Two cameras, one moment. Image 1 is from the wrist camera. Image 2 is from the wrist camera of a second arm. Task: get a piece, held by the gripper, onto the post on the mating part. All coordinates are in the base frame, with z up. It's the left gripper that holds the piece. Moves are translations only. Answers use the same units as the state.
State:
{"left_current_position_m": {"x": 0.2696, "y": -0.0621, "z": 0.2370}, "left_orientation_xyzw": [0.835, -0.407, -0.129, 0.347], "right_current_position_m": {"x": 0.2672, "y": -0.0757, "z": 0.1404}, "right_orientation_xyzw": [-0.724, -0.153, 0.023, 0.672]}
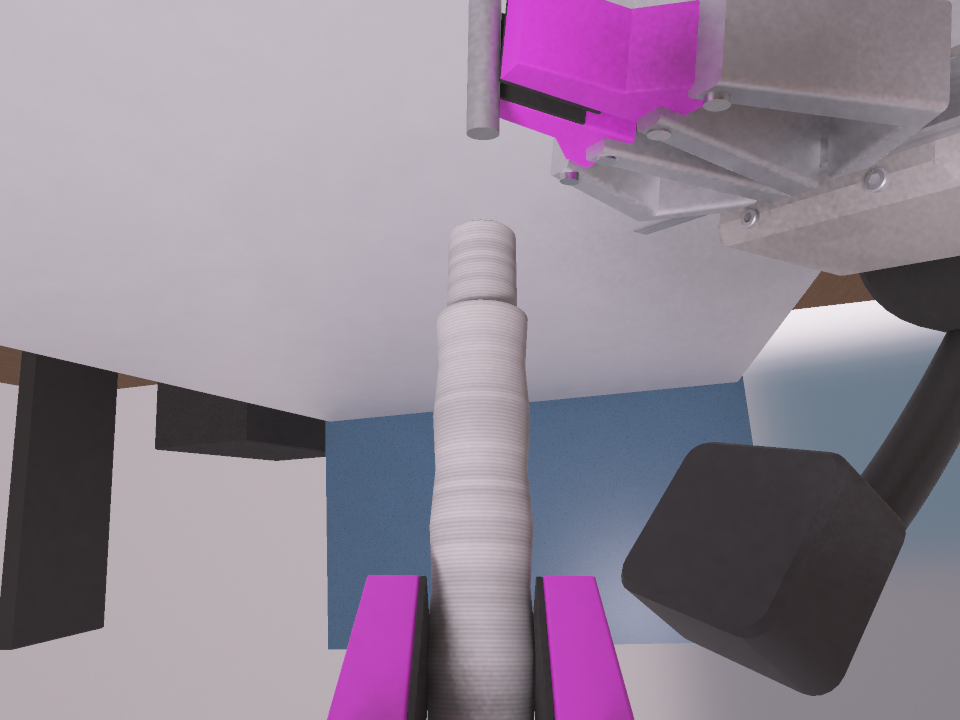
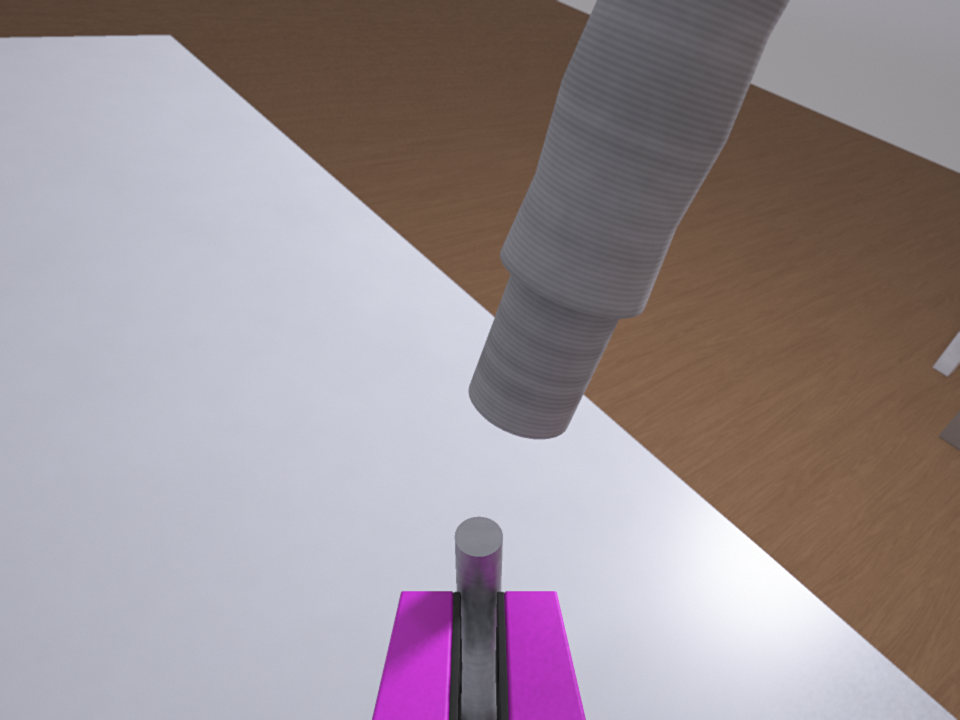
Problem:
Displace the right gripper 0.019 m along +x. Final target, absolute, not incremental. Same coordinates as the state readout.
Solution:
{"x": 0.2862, "y": -0.0757, "z": 0.1404}
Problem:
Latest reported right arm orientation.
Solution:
[-0.724, -0.153, 0.023, 0.672]
